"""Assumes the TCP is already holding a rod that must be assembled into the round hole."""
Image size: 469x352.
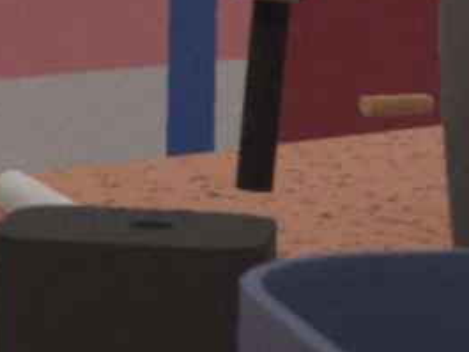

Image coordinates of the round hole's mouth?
(151,225)

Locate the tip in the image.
(254,189)

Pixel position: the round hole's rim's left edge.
(130,224)

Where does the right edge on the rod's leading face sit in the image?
(273,191)

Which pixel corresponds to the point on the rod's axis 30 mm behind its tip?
(268,40)

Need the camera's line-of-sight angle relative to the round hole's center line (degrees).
80 deg

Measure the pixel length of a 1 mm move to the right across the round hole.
5.4

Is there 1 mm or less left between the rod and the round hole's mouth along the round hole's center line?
yes

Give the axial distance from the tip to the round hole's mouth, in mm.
0.4 mm

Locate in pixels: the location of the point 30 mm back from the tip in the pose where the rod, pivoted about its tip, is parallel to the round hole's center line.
(256,40)

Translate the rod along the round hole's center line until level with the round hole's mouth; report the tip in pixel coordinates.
(254,191)

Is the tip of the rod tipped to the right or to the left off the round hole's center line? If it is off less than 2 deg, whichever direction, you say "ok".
left

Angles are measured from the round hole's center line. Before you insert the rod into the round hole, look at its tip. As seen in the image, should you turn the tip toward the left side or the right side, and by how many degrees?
The right side, 4 degrees

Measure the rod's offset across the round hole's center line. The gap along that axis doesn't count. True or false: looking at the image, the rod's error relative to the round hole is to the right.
True

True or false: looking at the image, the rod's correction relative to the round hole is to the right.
False

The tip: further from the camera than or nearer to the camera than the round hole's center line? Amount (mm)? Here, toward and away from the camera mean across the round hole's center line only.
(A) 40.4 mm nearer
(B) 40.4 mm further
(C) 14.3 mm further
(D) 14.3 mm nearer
B

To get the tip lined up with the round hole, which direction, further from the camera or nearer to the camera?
nearer
